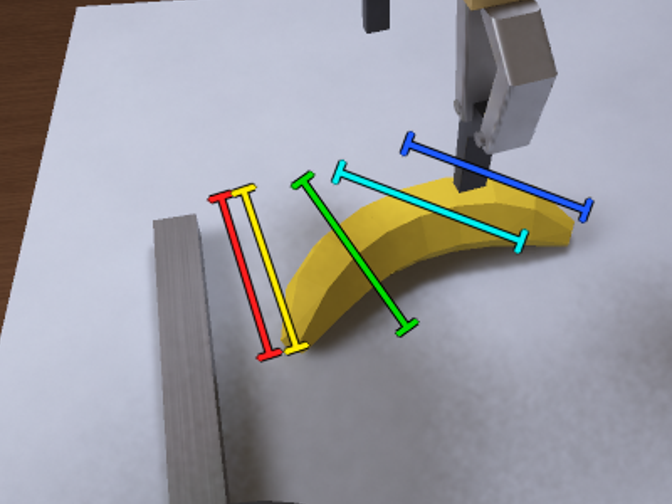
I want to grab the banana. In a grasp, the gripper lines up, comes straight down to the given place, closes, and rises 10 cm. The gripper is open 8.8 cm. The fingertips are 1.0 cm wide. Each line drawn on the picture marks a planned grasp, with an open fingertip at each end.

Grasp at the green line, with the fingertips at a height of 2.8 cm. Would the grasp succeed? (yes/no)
no
